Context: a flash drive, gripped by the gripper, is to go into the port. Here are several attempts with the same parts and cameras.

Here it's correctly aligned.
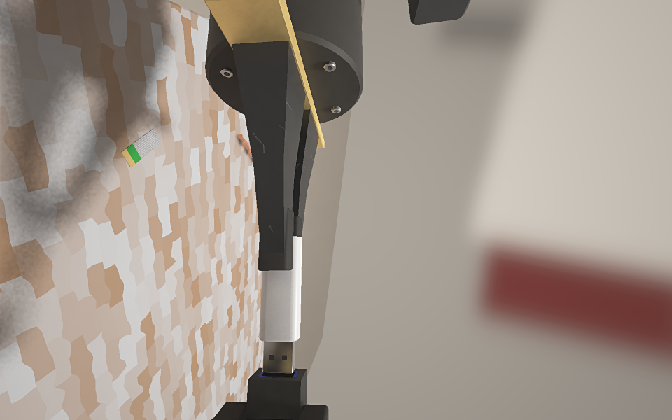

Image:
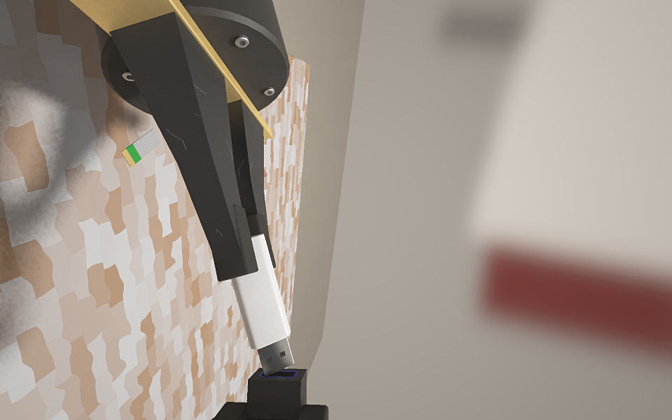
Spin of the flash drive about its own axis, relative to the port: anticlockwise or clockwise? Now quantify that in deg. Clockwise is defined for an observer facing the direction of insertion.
24° anticlockwise

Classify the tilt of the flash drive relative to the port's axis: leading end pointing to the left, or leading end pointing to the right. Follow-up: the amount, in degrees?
17° right

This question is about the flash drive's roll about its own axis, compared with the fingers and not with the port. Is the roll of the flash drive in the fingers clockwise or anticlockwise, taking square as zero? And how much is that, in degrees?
22° anticlockwise

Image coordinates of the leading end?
(279, 367)

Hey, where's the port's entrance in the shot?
(278, 373)

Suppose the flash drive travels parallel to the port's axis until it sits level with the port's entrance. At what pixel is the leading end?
(278, 373)

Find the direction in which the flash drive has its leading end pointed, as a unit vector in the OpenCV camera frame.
[0.25, 0.97, 0.05]

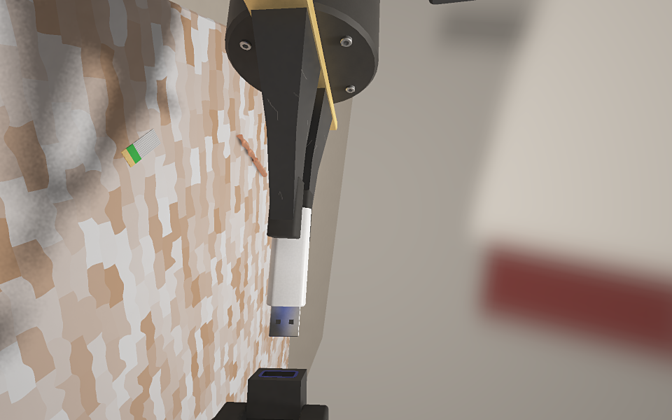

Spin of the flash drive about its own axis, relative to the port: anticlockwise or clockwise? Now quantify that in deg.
15° anticlockwise

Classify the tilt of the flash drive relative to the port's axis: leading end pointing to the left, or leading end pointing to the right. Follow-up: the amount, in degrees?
3° left

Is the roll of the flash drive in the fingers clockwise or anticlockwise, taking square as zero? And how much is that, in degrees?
17° anticlockwise

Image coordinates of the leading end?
(283, 335)

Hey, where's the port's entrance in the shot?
(278, 373)

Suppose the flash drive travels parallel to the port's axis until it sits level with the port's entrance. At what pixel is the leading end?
(282, 372)

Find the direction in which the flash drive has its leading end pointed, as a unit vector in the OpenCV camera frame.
[-0.05, 0.98, -0.17]

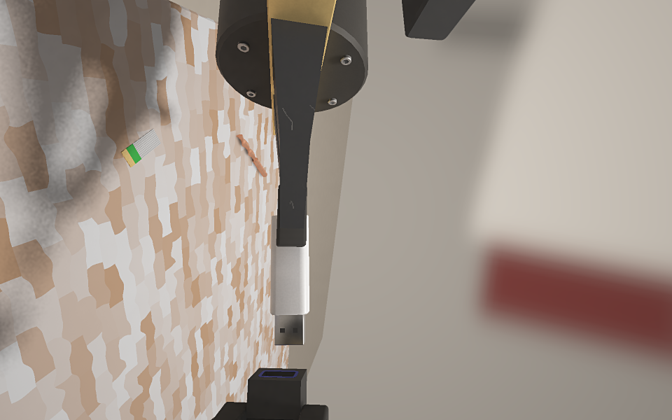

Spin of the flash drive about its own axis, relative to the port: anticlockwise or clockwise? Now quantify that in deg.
0°

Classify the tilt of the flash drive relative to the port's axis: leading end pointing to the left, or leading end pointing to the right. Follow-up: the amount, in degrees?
1° right

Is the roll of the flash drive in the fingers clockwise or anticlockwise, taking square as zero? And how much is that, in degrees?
15° clockwise

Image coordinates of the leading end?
(290, 343)

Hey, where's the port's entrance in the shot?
(278, 373)

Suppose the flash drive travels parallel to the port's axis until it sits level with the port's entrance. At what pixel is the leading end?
(289, 371)

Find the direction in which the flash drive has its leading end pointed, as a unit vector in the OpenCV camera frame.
[0.03, 0.98, -0.18]

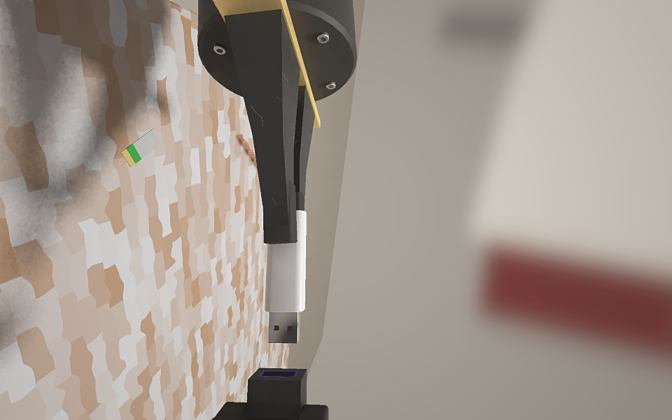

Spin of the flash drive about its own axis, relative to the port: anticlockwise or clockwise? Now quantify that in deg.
0°

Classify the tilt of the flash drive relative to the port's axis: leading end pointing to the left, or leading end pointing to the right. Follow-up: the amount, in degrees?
0°

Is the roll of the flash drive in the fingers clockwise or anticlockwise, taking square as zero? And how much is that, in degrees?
0°

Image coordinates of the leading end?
(284, 341)

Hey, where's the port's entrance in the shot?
(278, 373)

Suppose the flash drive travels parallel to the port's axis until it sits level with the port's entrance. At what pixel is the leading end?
(283, 374)

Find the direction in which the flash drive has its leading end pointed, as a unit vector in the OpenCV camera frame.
[0.00, 0.98, -0.19]

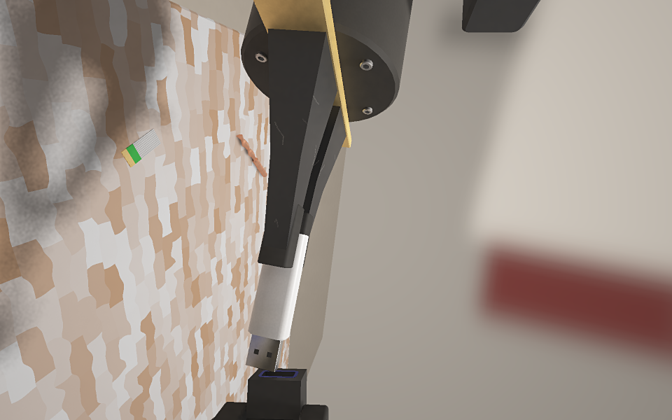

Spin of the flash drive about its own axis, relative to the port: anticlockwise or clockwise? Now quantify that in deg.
2° clockwise

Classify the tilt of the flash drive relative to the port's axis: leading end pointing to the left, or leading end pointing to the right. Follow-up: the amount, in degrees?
10° left

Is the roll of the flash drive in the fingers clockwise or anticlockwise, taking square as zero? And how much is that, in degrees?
0°

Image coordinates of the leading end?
(261, 367)

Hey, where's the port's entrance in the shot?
(278, 373)

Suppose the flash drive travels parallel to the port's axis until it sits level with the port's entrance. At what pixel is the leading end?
(261, 376)

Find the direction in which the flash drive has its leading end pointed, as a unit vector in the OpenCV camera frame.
[-0.18, 0.97, -0.17]

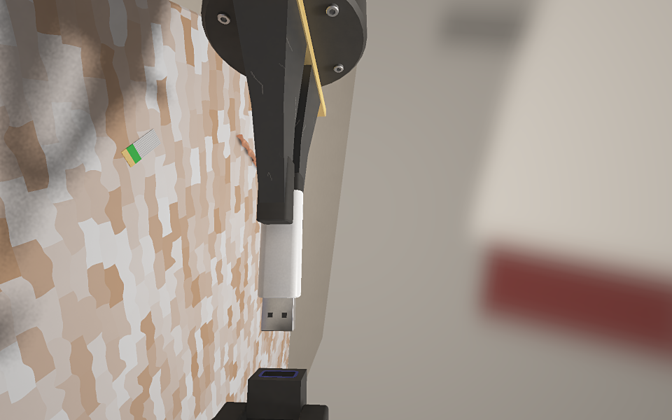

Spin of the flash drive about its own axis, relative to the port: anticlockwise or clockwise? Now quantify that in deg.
1° anticlockwise

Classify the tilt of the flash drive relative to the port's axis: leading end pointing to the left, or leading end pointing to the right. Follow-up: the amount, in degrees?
0°

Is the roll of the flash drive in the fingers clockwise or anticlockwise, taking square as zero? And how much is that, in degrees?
2° anticlockwise

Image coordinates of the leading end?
(278, 330)

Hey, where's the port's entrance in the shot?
(278, 373)

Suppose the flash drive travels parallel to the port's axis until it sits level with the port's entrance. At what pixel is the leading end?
(276, 383)

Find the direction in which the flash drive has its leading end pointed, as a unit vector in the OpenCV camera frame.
[0.00, 0.98, -0.19]

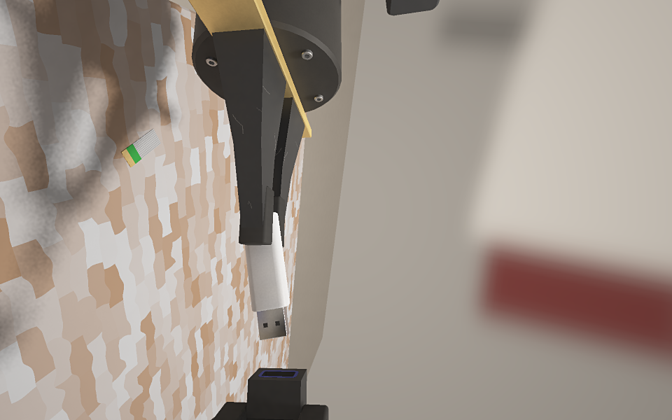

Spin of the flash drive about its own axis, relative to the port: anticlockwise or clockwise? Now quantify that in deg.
1° clockwise

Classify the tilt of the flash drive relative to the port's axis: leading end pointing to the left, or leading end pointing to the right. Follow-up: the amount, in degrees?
9° right

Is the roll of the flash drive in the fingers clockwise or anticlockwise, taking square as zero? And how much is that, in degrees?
0°

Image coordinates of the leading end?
(274, 336)

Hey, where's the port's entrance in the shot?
(278, 373)

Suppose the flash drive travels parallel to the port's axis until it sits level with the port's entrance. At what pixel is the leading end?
(273, 367)

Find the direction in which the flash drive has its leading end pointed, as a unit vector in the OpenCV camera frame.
[0.17, 0.97, -0.17]
